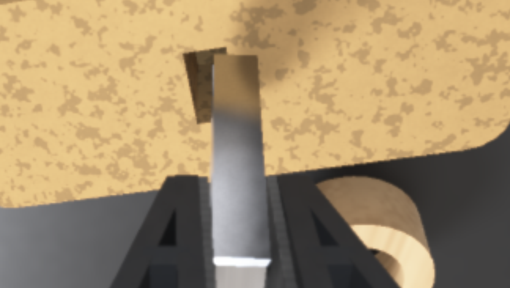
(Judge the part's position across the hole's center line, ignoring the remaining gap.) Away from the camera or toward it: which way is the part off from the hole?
toward

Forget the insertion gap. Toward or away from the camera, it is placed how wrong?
Too much toward the camera

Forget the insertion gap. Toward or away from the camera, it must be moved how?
Away from the camera

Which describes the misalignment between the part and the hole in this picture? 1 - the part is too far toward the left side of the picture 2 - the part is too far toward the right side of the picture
2

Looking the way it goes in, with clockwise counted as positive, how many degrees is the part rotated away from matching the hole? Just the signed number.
+11
